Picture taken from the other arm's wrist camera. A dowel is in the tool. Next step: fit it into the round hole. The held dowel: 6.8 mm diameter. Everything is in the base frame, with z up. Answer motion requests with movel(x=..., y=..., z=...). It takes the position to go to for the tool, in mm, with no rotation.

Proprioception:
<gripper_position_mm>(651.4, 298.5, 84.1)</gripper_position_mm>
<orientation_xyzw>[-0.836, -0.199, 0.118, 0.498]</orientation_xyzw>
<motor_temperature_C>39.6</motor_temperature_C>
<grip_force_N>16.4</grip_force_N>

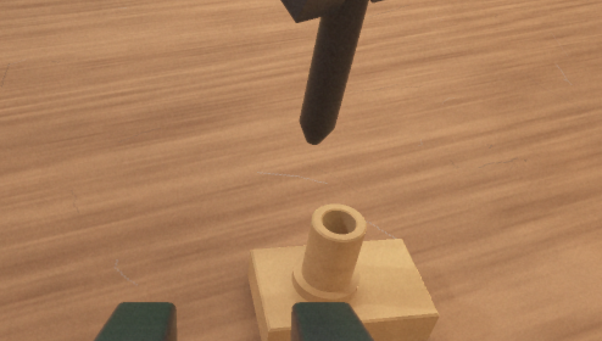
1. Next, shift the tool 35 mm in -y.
movel(x=651.4, y=263.5, z=84.1)
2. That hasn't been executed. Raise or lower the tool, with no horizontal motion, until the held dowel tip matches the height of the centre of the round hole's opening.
movel(x=651.4, y=298.5, z=62.9)
